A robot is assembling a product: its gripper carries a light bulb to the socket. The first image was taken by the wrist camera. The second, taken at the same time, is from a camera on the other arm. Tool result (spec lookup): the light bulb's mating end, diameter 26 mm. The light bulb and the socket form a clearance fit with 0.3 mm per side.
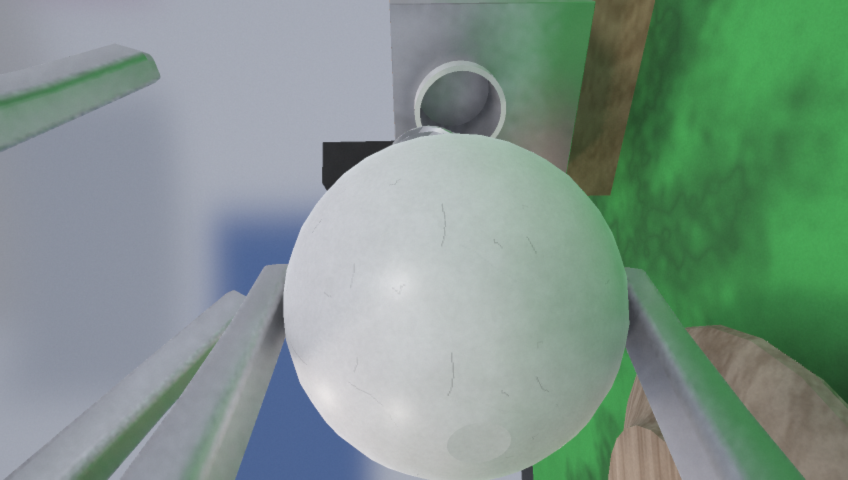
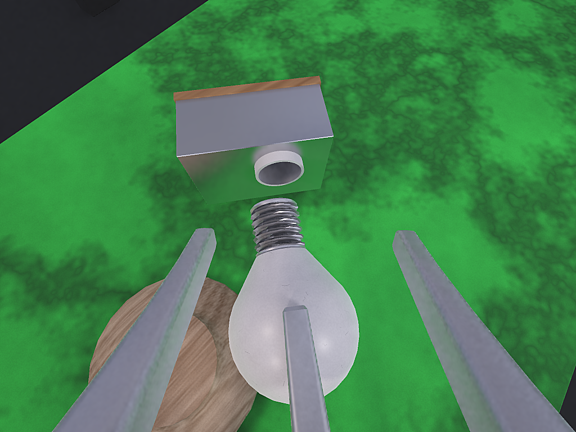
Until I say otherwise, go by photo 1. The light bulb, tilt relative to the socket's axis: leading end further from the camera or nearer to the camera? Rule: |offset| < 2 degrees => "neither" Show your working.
Leading end at [428, 167]
50 mm back along its center line: [446, 268]
If it were straight, that would be at [440, 271]
The difference has a component of 1.0 px nearer to the camera
At about 4.12 px/mm, that's 1.0 / 4.12 = 0.2 mm
Its rear end leans asin(0.2 / 50) = 0° that way
Answer: neither

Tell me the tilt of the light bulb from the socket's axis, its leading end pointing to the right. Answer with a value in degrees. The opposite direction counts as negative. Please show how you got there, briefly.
Leading end at [428, 167]
50 mm back along its center line: [446, 268]
If it were straight, that would be at [440, 271]
The difference has a component of 6.7 px to the right
At about 5.08 px/mm, that's 6.7 / 5.08 = 1.3 mm
Its rear end leans asin(1.3 / 50) = 1° that way, so its leading end points to the left
Answer: -1

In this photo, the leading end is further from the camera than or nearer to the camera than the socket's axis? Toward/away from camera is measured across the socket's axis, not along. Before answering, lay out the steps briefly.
Photo 1: leading end at [428, 167], socket at [460, 112]
Photo 2: leading end at [273, 207], socket at [280, 174]
Let g be the gap along the axis, d the offset away from photo 1's camera, and s the offset to the right in photo 1
s ≈ -13.2 mm
In photo 1 it looks 11.0 mm out along the axis: 0.32 g + 0.94 d + 0.12 s = 11.0
In photo 2 it looks 16.7 mm out along the axis: 0.86 g + 0.08 d + 0.5 s = 16.7
Solving: g = 26.7 mm, d = 4.3 mm
Answer: Further
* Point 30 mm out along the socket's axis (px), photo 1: [472, 147]
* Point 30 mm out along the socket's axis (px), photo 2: [287, 219]
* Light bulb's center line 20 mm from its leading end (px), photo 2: [279, 243]
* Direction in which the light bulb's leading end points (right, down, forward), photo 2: [-0.17, -0.92, 0.35]
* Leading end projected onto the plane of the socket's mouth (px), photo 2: [267, 165]
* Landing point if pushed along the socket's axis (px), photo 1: [424, 135]

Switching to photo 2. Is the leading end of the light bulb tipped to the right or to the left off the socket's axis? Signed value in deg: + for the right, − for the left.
-1
